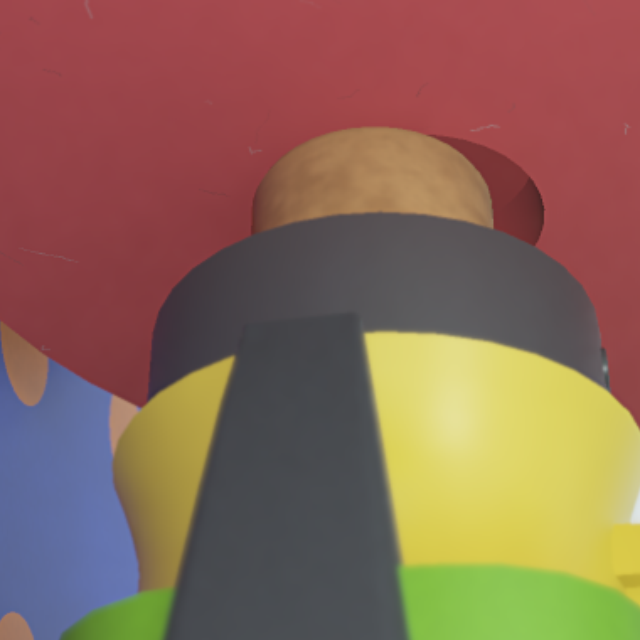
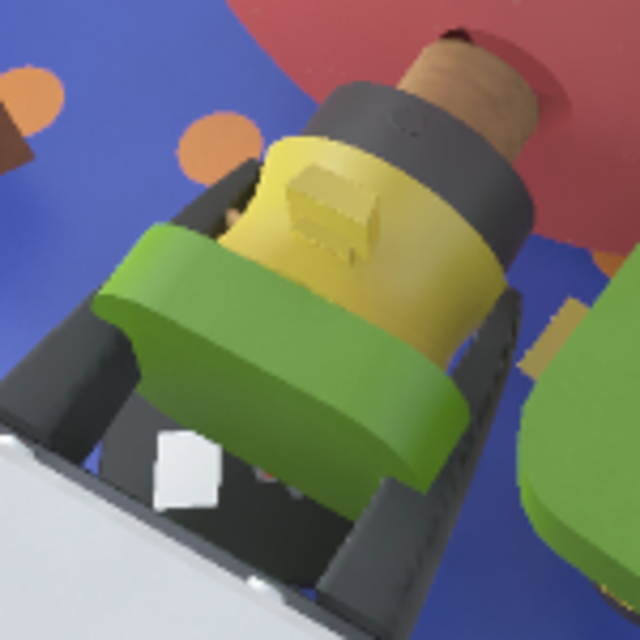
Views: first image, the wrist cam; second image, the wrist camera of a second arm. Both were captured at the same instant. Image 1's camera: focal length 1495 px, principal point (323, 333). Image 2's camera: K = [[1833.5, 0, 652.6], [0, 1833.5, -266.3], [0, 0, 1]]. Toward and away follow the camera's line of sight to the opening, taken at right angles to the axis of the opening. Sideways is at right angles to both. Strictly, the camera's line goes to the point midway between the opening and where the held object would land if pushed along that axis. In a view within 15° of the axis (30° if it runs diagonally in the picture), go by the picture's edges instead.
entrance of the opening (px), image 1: (410, 225)
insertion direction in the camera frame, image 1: [0.00, -0.82, 0.57]
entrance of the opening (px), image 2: (503, 83)
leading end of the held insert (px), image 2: (482, 84)
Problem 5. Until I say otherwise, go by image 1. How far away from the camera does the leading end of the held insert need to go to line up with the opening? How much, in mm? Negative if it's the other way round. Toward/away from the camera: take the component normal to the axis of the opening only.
3
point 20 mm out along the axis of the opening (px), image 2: (430, 194)
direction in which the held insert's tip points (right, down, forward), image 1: [0.00, -0.82, 0.57]
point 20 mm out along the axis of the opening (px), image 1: (419, 428)
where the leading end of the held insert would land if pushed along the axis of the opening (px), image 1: (371, 203)
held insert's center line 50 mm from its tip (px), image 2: (284, 381)
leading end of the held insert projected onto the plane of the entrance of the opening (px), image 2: (482, 83)
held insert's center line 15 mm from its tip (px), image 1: (375, 354)
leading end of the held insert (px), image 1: (371, 204)
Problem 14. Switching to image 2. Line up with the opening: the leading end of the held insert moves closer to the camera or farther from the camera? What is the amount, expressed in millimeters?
closer, 4 mm
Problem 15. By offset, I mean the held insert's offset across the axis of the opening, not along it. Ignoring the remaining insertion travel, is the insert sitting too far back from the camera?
Yes.
